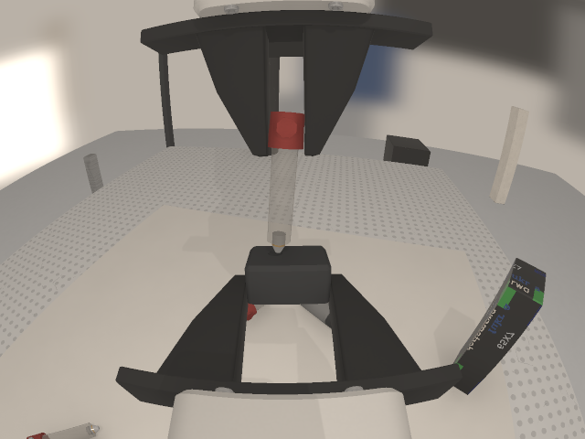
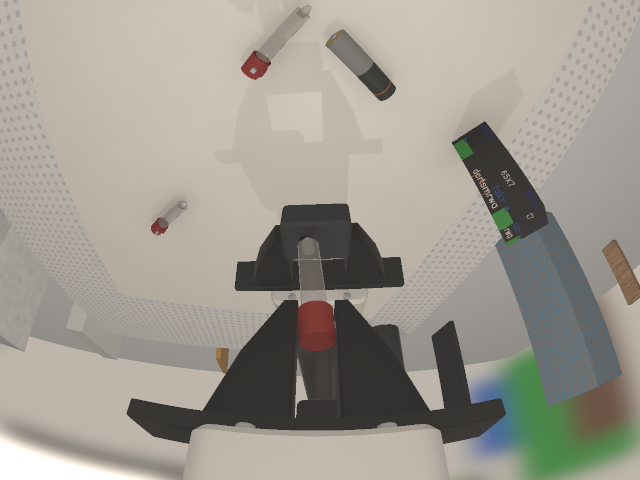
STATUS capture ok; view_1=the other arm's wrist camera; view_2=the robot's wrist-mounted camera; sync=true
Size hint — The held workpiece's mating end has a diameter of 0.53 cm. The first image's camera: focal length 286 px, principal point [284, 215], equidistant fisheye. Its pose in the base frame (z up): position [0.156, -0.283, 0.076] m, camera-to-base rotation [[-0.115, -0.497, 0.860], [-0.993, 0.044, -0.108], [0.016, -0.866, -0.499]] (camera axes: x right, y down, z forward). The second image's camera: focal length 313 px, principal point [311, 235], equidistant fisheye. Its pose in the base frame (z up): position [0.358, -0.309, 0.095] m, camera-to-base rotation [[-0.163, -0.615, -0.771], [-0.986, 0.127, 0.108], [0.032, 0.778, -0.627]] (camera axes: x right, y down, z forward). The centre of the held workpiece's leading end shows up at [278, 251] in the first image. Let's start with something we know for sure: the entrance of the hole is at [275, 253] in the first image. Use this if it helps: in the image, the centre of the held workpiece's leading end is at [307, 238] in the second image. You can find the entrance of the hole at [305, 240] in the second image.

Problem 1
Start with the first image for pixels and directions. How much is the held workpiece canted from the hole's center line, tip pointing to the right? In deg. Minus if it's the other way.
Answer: -5
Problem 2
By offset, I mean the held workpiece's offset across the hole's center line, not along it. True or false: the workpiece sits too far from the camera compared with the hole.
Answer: True
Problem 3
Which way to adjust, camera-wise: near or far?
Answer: Near.
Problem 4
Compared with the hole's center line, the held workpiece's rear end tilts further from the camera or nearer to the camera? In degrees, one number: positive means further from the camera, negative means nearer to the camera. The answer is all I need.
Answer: -2
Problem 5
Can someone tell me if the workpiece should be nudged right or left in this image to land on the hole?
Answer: It should be nudged left.
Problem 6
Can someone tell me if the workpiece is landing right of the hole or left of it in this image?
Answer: It's landing right of it.
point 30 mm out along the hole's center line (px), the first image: [273, 178]
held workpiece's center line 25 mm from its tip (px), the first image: [282, 191]
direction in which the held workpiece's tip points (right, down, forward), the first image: [-0.07, 0.95, 0.31]
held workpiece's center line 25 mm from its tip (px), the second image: [311, 278]
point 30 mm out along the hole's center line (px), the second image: [303, 288]
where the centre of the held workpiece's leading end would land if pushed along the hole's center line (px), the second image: [307, 238]
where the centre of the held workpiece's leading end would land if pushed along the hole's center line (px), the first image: [278, 252]
